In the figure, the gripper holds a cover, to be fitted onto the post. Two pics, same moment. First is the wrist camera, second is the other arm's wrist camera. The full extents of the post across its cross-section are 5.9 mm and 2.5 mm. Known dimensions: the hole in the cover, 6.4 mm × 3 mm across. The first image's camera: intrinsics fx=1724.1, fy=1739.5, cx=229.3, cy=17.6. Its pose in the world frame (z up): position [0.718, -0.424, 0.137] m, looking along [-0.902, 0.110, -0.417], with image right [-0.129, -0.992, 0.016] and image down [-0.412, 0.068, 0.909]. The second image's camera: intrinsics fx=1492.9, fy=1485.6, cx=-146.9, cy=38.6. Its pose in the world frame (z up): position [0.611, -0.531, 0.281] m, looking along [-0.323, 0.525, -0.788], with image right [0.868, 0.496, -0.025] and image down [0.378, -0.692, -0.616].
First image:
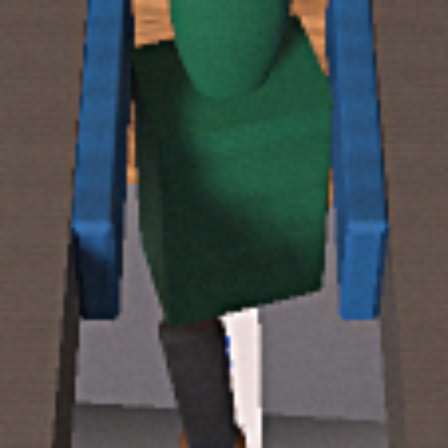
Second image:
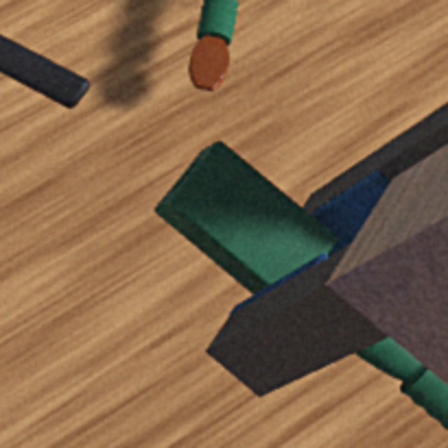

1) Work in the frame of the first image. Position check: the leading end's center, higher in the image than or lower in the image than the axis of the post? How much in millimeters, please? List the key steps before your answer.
Leading end at (230, 264), post at (191, 327)
Gap along the axis ≈ 19.3 mm
Pushed straight on, it lands at (237, 329)
Its miss has a component of 2.1 px down in the image
Scale that way ≈ 11.4 px/mm
Offset = 2.1 / 11.4 = 0.2 mm
Answer: 0.2 mm lower

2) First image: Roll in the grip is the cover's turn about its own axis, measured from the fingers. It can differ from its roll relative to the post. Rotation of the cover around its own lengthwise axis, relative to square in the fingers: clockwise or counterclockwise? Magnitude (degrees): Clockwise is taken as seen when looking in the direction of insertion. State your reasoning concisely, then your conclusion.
Across its leading end, its midline runs from (152, 283) to (307, 246)
Square in the fingers, that would run from (150, 264) to (311, 264)
So it's rolled about 16° counterclockwise
Answer: 16° counterclockwise

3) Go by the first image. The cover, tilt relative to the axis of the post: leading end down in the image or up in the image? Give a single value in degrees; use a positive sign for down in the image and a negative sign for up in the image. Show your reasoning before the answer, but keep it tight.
Leading end at (230, 264)
20 mm back along its center line: (230, 89)
If it were straight, that would be at (222, 176)
The difference has a component of 93.2 px up in the image
At about 14.03 px/mm, that's 93.2 / 14.03 = 6.6 mm
Its back end leans asin(6.6 / 20) = 19° that way, so its leading end points down in the image
Answer: 19

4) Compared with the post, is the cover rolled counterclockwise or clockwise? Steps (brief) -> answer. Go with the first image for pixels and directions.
Across its leading end, its midline runs from (152, 283) to (307, 246)
Matched to the post, that would run from (150, 265) to (311, 263)
So it's rolled about 16° counterclockwise
Answer: Counterclockwise

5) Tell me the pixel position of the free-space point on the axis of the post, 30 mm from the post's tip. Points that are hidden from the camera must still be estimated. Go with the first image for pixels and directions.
(170, 218)

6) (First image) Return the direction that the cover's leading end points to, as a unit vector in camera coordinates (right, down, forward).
[0.00, 0.70, 0.72]

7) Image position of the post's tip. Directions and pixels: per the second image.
(82, 96)

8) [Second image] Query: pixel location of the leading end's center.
(185, 175)

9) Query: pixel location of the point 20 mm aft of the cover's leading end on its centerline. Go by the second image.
(295, 266)

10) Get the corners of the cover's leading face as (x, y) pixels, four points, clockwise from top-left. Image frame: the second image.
(202, 148), (220, 137), (168, 202), (151, 211)

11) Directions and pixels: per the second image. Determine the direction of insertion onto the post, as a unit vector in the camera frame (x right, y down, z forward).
[-0.81, -0.44, 0.37]

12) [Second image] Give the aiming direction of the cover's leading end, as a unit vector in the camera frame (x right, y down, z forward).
[-0.76, -0.64, 0.11]

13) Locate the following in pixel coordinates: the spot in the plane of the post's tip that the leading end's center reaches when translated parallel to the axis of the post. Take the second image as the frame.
(69, 113)

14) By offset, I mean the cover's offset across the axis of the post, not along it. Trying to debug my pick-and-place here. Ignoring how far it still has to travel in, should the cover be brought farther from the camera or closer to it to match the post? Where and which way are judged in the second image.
Farther

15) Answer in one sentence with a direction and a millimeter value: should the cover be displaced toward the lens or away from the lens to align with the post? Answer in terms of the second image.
It should be displaced 2.4 mm away from the lens.
